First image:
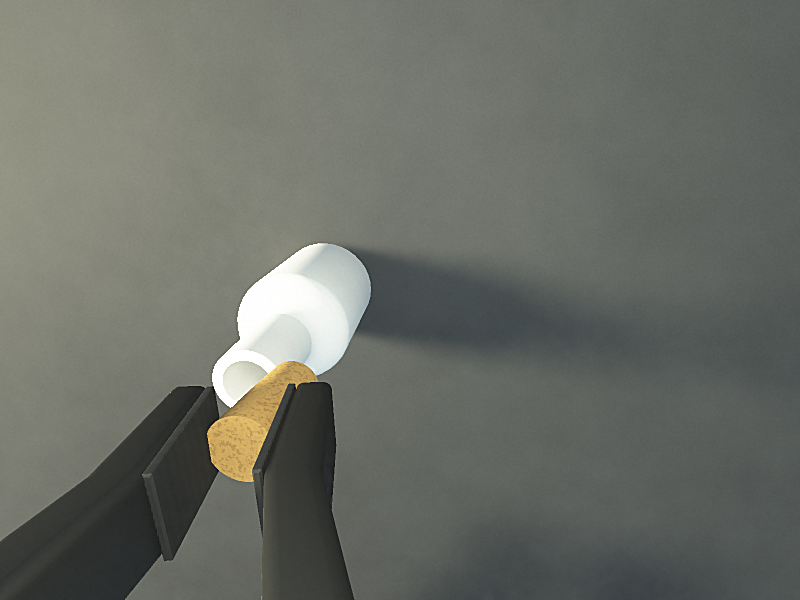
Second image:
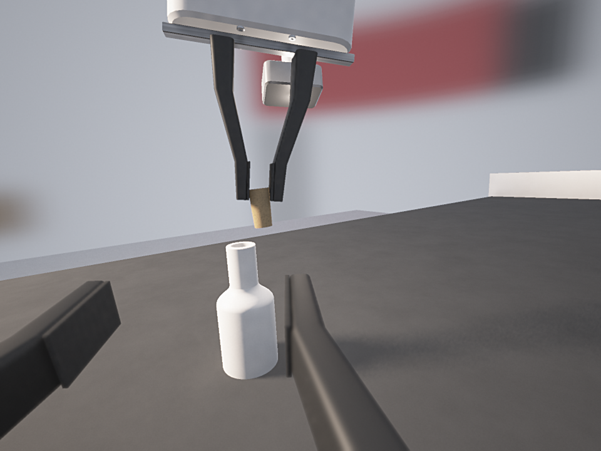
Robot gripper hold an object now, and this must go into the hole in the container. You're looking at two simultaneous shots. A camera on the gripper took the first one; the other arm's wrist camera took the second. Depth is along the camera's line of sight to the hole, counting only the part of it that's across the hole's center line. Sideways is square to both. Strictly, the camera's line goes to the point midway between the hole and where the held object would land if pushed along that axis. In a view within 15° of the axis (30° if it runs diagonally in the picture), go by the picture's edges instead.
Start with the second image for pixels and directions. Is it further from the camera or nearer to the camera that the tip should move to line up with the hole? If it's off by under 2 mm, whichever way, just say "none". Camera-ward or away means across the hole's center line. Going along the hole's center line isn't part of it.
Nearer
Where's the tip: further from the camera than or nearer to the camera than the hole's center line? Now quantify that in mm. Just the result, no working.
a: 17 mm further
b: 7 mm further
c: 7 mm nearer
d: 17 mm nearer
b
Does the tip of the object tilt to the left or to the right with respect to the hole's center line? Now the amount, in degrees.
3° right
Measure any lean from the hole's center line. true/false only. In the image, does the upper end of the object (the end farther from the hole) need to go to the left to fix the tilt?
false
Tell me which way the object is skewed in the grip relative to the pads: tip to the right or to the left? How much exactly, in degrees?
10° right
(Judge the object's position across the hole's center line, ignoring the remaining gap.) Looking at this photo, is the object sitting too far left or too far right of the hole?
It's sitting too far right.
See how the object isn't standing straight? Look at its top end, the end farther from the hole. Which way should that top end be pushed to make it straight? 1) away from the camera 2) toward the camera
2
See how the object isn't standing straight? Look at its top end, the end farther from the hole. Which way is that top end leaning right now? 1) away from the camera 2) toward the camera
1
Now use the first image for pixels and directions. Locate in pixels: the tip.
(294, 384)
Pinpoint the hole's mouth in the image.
(247, 383)
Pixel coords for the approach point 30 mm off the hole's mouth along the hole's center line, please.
(195, 447)
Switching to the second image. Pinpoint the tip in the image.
(263, 226)
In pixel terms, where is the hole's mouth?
(240, 245)
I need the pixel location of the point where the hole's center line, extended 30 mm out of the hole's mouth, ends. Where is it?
(237, 204)
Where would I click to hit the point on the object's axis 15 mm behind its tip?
(261, 207)
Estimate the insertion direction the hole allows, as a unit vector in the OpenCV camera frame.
[0.05, 0.98, 0.17]
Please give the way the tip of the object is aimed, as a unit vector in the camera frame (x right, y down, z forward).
[0.11, 0.98, 0.15]
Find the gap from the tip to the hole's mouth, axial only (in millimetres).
11
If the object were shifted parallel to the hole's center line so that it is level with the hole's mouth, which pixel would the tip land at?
(264, 240)
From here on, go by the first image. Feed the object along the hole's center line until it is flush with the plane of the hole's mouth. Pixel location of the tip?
(306, 364)
